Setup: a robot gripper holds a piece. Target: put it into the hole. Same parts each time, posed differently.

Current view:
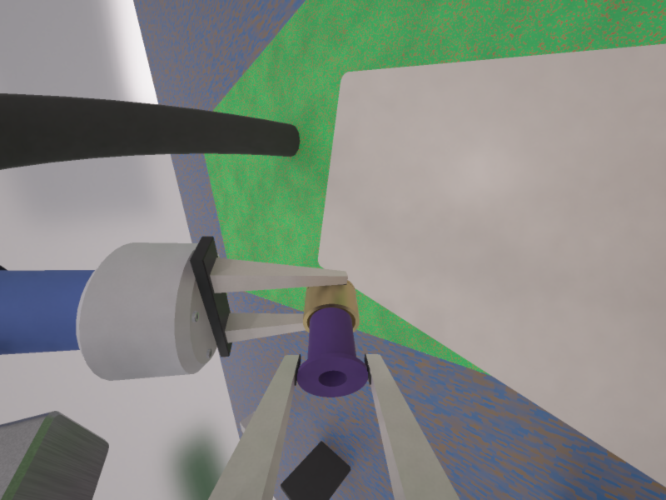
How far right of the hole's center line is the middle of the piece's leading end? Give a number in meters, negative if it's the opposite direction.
-0.0003

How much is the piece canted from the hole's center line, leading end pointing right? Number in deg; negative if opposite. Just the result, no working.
-1

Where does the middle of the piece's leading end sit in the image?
x=330, y=322

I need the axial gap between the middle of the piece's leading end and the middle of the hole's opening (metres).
0.0050

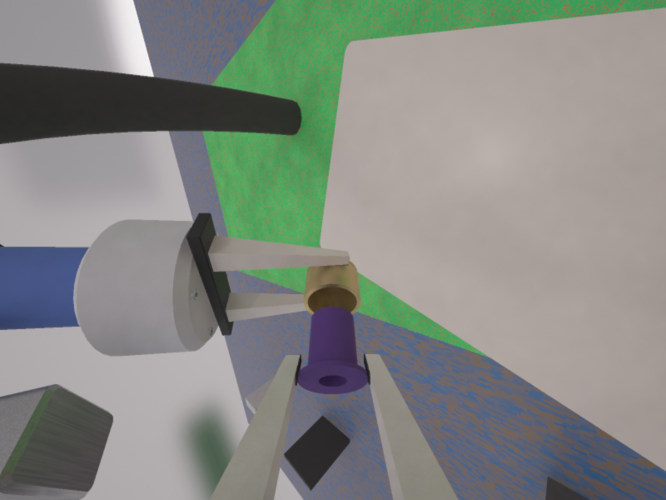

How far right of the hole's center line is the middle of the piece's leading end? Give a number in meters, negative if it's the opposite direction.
0.0000

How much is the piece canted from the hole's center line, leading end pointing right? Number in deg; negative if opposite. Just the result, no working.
0

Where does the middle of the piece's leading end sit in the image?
x=332, y=319

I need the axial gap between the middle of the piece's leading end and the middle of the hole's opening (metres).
0.0112

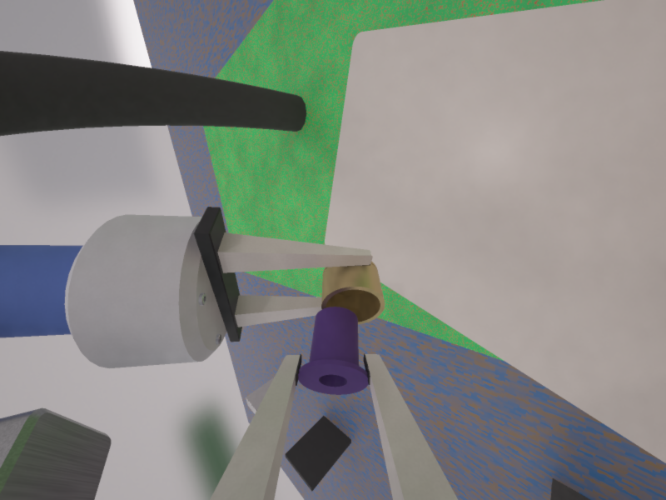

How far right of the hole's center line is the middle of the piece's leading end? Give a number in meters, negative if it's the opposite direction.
-0.0094

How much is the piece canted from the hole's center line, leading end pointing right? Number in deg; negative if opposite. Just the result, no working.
4

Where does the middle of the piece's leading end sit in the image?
x=336, y=320

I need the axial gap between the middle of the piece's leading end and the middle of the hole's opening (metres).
0.0018

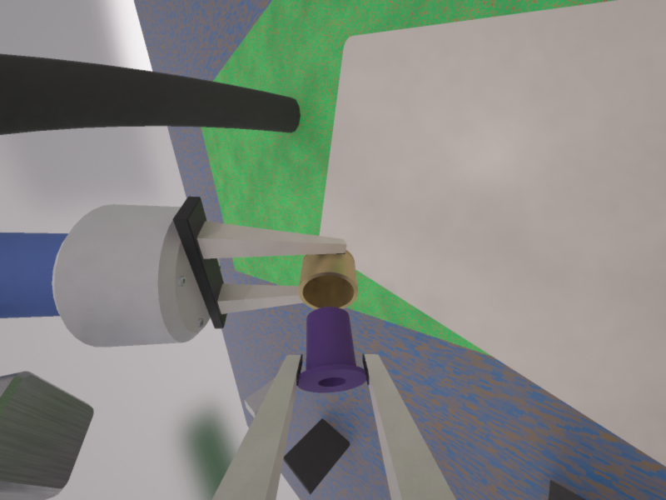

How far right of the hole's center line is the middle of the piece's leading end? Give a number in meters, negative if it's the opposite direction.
-0.0001

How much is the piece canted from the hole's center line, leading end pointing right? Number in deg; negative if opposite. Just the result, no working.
-4

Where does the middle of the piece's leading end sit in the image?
x=328, y=318

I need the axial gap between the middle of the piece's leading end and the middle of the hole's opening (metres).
0.0114

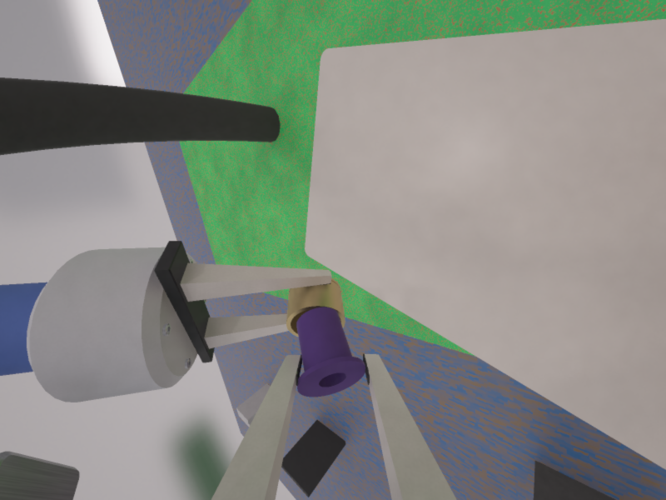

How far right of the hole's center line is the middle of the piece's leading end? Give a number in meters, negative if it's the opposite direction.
0.0011

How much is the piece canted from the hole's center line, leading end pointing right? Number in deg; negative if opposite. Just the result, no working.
-10

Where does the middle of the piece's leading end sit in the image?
x=317, y=321

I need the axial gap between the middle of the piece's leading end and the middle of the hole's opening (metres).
0.0023
